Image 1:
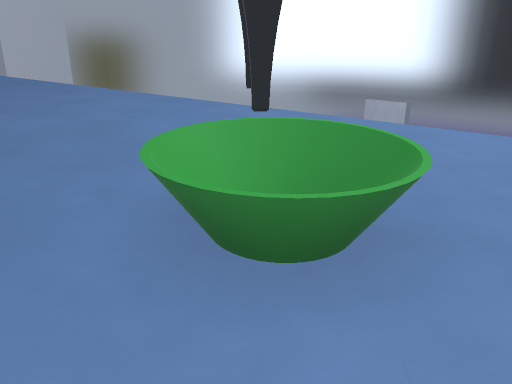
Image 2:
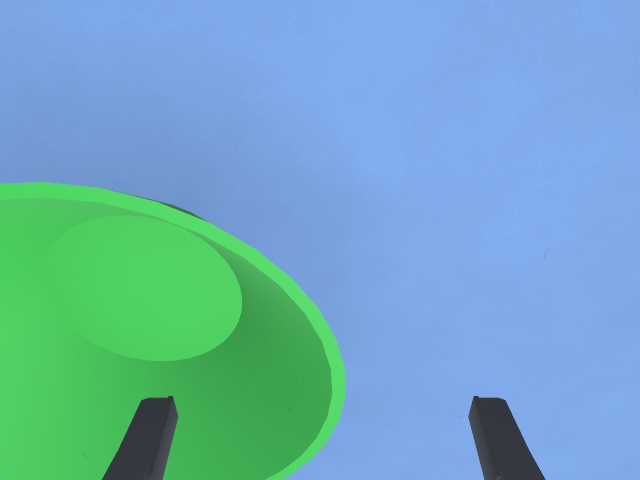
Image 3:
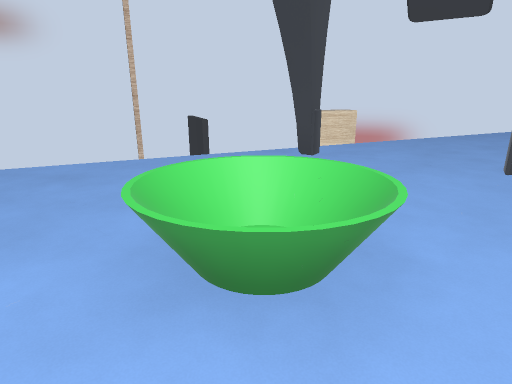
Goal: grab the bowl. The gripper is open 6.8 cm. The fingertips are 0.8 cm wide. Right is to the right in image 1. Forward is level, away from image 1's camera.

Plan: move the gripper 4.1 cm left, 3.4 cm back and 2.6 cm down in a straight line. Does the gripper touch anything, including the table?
Yes.
